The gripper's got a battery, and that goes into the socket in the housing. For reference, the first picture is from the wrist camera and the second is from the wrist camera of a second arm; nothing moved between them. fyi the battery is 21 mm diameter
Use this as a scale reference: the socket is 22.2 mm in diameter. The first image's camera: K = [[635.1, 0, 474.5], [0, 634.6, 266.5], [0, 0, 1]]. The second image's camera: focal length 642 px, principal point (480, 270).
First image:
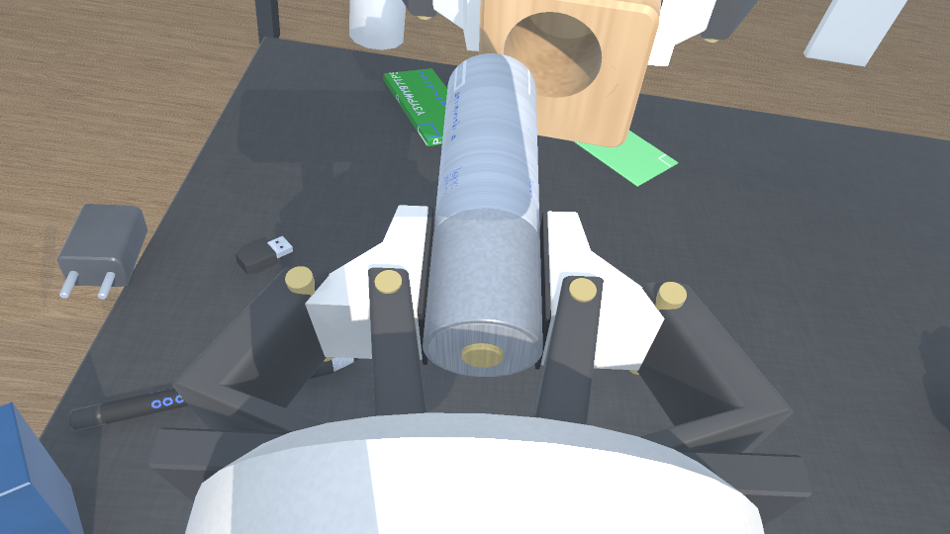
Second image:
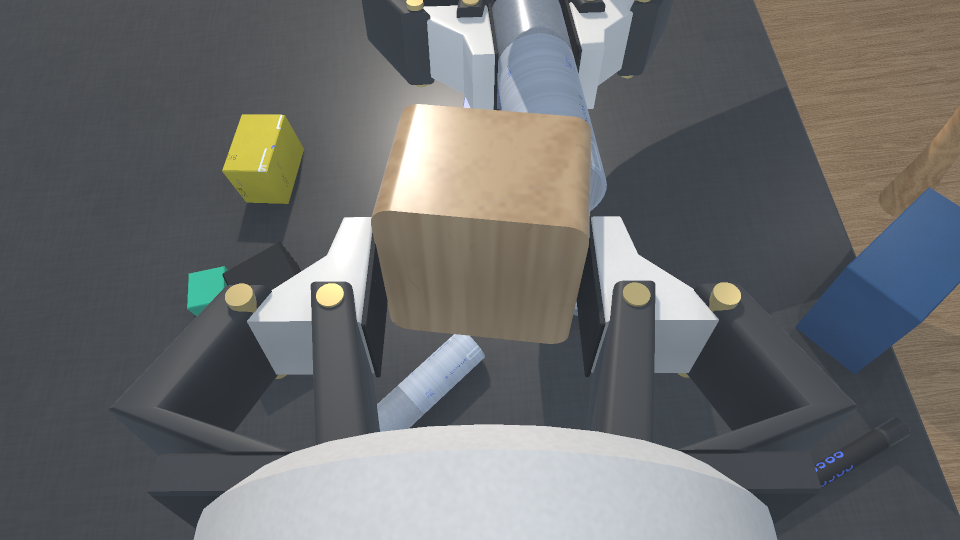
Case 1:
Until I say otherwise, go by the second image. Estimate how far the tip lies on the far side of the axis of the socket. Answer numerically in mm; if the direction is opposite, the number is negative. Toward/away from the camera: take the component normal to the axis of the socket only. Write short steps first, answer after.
The second image: tip at (560, 193), socket at (504, 162)
The first image: tip at (491, 89), socket at (551, 57)
Let g be the gap along the axis, d the offset away from the second image's camera, and s the offset to the right in the second image
s ≈ 13.0 mm
In the second image it looks -5.2 mm out along the axis: 0.7 g - 0.71 d + 0.05 s = -5.2
In the first image it looks 10.4 mm out along the axis: 0.58 g + 0.81 d + 0.08 s = 10.4
Solving: g = 1.9 mm, d = 10.2 mm
Answer: 10.2
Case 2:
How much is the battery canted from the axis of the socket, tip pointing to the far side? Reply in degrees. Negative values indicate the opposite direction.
0
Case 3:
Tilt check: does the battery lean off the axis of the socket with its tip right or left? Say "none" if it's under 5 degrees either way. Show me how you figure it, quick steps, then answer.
Tip at (560, 193)
50 mm back along its center line: (533, 59)
If it were straight, that would be at (568, 58)
The difference has a component of 34.8 px left
At about 3.69 px/mm, that's 34.8 / 3.69 = 9.4 mm
Its back end leans asin(9.4 / 50) = 11° that way, so its tip points right
Answer: right
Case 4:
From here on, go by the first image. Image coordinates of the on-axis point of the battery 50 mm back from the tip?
(485, 259)
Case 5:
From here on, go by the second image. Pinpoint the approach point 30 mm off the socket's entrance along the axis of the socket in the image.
(515, 74)
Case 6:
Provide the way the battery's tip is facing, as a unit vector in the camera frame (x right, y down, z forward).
[0.07, 0.80, -0.59]
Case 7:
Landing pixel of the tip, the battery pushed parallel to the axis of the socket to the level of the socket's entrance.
(560, 200)
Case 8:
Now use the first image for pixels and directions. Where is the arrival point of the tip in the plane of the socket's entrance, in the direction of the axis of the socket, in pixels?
(493, 84)
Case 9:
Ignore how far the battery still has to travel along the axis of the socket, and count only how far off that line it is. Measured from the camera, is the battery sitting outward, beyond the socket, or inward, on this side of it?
Outward
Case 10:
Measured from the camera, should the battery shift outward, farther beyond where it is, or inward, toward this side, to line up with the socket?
Inward
